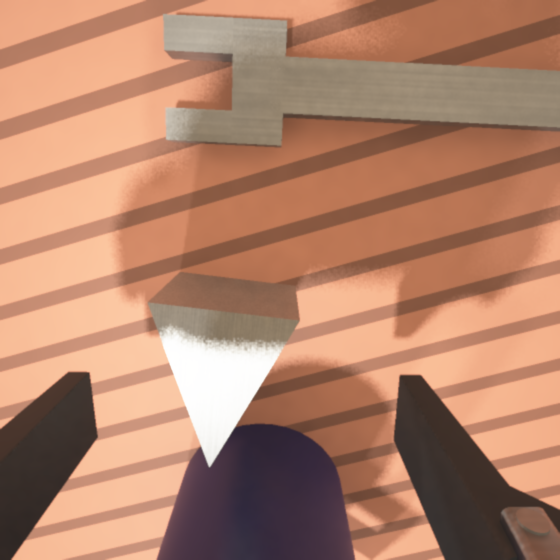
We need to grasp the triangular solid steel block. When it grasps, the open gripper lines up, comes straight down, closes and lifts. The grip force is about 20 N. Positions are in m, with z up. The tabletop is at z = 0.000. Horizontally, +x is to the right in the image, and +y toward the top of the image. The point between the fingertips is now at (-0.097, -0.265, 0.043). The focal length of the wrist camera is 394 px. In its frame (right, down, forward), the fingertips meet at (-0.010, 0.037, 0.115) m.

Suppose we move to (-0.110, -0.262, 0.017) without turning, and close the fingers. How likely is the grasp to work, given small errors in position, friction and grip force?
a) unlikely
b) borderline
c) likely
c
